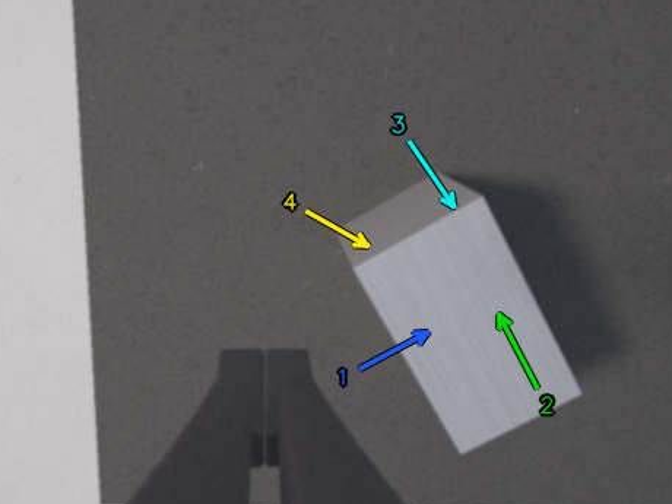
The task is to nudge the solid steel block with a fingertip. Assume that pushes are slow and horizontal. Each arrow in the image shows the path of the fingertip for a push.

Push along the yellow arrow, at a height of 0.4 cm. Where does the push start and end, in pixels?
From (307, 211) to (367, 245)

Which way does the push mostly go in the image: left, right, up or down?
right

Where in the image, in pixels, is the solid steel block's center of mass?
(448, 305)

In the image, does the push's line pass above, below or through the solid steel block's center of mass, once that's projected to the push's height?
Through it

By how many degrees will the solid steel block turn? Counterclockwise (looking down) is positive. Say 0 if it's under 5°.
0
